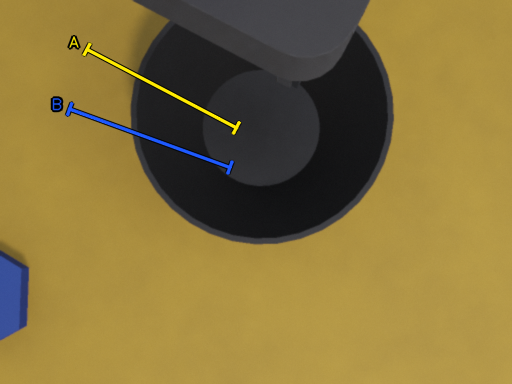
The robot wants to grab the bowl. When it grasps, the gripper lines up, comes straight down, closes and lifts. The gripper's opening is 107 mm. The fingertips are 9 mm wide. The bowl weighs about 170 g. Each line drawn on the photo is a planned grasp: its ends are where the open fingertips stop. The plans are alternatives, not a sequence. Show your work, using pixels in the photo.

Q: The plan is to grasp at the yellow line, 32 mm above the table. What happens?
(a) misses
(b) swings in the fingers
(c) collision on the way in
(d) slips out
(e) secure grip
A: Open fingertips: (87, 49) and (236, 127)
Way in: clear.
The fingers overlap it by 33 mm from their tips.
Width at the pads: 22 mm
Once gripped, the pads press on it about 20° from head-on.
Weight: about 170 g
Center of mass: (261, 122), 67 mm horizontally from the middle of where it's gripped
That's more twist than the pads can resist.
Answer: b

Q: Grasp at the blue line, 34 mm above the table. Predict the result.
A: Open fingertips: (69, 109) and (229, 167)
Way in: clear.
The fingers overlap it by 30 mm from their tips.
Width at the pads: 27 mm
Once gripped, the pads press on it about 25° from head-on.
Weight: about 170 g
Center of mass: (261, 122), 67 mm horizontally from the middle of where it's gripped
That's more twist than the pads can resist.
Answer: It swings in the fingers, since they grip too far from its center of mass.
